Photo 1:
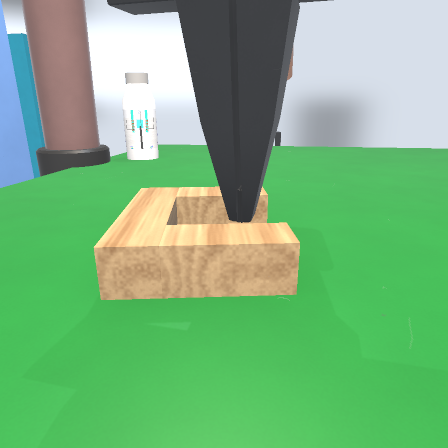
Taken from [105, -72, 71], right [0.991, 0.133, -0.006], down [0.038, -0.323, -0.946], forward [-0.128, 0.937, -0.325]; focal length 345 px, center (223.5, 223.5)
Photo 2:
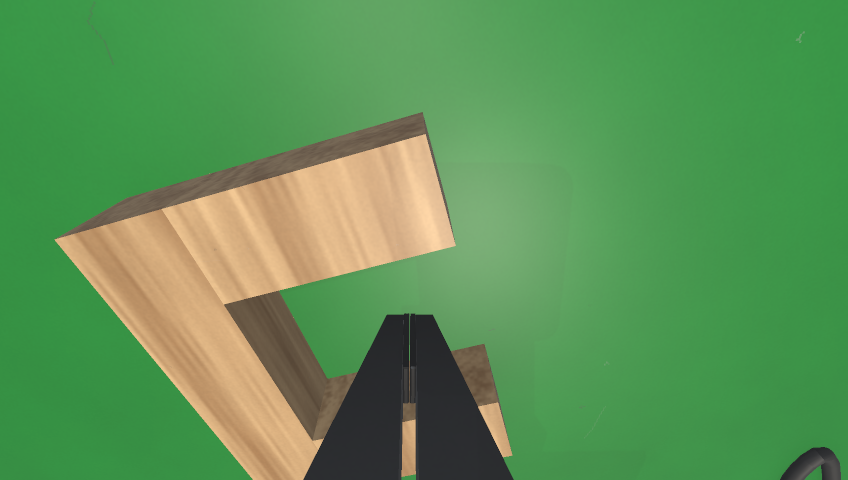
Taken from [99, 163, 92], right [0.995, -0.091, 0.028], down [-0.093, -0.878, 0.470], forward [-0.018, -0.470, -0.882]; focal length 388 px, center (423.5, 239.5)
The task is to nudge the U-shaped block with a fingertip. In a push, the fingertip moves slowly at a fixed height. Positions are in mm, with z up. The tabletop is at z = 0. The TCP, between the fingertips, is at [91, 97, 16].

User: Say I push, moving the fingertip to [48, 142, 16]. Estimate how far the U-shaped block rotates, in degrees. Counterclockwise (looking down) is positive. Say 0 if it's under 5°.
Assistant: 26

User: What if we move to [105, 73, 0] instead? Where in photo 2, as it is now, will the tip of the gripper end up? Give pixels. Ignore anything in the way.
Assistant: [462, 350]

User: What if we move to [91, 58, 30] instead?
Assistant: [425, 476]

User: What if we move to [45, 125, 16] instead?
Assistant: [190, 251]

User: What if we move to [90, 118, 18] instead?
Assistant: [393, 262]

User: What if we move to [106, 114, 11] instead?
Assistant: [463, 253]

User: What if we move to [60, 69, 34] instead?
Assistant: [295, 477]
